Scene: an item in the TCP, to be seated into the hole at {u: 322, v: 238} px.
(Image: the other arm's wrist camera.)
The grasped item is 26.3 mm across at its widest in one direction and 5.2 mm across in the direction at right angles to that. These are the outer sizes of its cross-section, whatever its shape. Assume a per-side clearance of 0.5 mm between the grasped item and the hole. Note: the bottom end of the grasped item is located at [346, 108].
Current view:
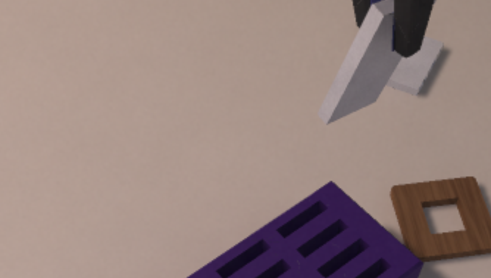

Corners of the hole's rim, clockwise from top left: [295, 249], [339, 218], [348, 226], [304, 258]
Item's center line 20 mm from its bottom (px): [370, 65]
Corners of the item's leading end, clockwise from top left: [317, 114], [366, 92], [375, 102], [326, 125]
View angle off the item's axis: 50°
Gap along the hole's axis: 70.4 mm
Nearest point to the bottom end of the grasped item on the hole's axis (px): [337, 121]
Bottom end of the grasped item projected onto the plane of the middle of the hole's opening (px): [330, 226]
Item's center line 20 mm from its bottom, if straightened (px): [353, 61]
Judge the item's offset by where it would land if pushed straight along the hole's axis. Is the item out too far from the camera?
Yes
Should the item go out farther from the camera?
No
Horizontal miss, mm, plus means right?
2.7 mm
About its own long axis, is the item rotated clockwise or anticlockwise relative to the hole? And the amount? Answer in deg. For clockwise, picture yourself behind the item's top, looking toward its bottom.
0°
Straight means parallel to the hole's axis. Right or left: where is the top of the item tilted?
right
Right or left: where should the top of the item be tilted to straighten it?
left
